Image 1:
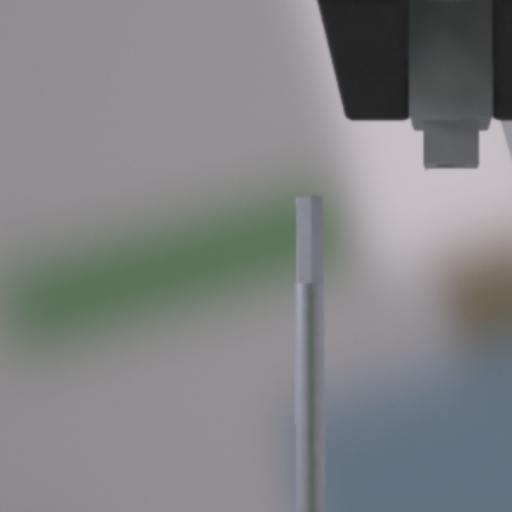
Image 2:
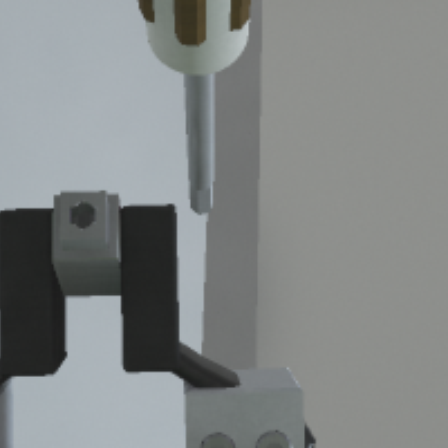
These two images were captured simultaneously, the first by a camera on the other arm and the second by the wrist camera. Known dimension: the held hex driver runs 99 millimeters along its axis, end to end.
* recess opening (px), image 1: (451, 166)
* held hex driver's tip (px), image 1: (309, 196)
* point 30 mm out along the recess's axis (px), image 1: (452, 426)
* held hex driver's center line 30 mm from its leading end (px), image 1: (310, 460)
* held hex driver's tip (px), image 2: (201, 204)
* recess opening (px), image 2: (83, 214)
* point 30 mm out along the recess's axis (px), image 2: (63, 131)
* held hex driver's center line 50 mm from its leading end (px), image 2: (197, 38)
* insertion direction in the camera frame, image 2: [-0.03, 0.42, 0.91]
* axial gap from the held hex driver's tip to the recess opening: 3.5 mm
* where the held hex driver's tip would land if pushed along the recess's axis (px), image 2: (201, 213)
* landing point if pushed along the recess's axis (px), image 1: (309, 166)

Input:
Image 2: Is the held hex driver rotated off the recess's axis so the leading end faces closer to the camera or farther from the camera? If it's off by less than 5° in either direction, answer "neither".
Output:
neither

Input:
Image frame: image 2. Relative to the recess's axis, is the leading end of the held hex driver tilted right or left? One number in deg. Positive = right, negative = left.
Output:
1

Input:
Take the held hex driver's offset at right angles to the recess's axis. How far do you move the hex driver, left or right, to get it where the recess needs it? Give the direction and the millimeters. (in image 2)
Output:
16.5 mm left

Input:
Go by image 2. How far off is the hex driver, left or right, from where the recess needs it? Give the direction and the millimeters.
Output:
16.5 mm right

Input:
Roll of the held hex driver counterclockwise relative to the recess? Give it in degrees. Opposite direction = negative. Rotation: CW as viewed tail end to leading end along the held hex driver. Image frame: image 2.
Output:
-16

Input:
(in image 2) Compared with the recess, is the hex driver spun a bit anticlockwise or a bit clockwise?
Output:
clockwise
